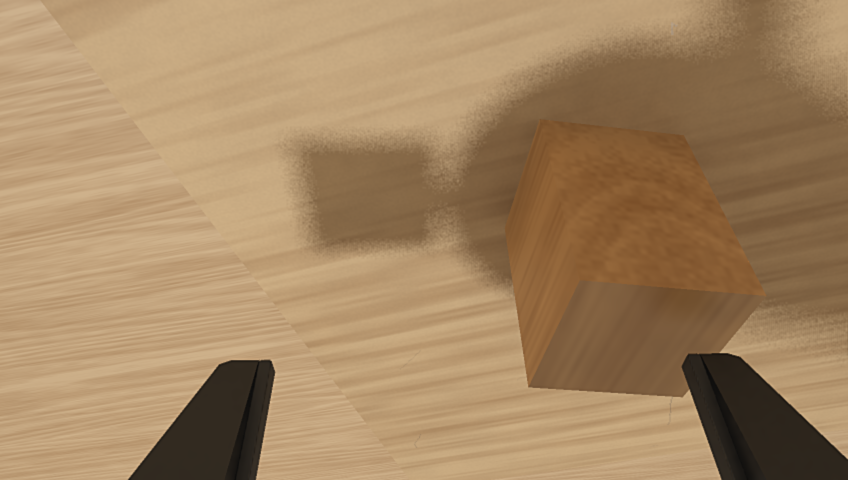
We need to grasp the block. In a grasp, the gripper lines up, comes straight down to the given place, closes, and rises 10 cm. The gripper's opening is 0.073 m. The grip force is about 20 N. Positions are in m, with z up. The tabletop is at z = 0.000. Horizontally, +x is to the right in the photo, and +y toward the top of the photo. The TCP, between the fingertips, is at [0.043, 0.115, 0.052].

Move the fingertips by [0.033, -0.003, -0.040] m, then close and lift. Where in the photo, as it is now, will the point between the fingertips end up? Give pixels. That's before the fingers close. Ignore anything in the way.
[607, 218]

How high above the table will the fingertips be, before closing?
0.012 m

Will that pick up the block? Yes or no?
Yes

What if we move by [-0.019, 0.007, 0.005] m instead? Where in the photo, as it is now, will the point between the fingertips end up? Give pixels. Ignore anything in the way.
[371, 365]

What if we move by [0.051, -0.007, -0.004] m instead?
[743, 364]

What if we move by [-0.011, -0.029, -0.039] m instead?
[418, 296]

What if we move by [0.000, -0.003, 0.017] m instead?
[485, 459]
